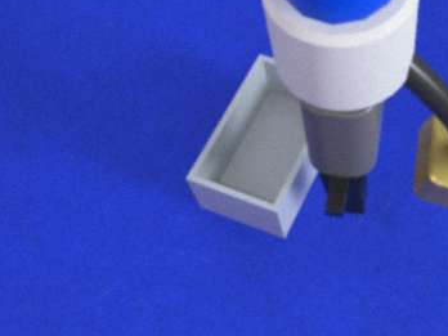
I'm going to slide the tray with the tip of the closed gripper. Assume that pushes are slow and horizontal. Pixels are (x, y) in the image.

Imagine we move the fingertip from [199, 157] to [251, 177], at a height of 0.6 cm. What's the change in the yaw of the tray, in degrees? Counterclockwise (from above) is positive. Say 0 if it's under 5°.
24
